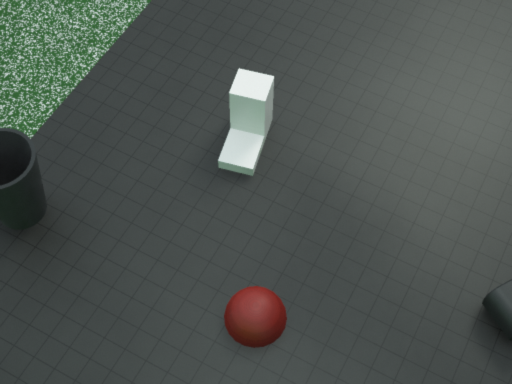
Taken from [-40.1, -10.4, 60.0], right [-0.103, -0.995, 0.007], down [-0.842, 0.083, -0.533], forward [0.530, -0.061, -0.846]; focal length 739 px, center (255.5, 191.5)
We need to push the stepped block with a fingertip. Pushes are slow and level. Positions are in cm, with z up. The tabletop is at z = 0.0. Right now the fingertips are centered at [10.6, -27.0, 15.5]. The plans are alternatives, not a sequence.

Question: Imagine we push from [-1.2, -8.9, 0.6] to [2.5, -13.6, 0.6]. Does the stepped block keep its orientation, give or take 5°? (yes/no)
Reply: no

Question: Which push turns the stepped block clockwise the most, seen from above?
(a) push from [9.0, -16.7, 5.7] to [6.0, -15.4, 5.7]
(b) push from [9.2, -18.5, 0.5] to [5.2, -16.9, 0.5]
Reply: (b)

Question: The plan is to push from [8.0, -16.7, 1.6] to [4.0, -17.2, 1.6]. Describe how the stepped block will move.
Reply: It slides, and turns clockwise by about 40° (seen from above).
